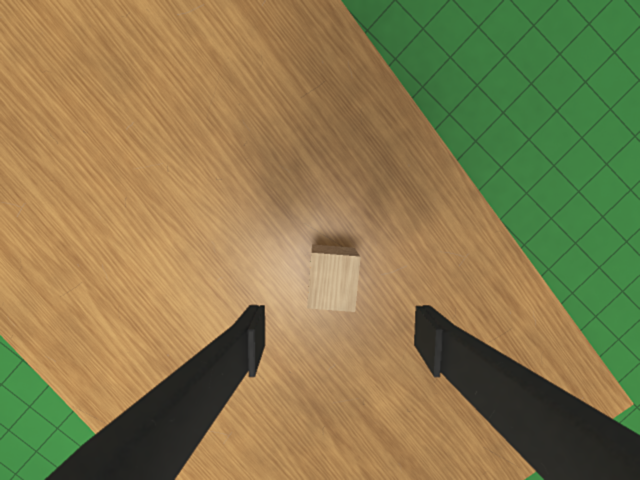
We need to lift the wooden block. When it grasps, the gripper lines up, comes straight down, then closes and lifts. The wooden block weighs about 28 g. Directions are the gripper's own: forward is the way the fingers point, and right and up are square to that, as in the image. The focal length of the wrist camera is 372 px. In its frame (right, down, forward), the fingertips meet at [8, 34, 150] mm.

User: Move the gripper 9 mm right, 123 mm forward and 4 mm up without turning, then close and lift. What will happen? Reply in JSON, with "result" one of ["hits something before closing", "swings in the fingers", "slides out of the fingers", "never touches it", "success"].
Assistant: {"result": "success"}
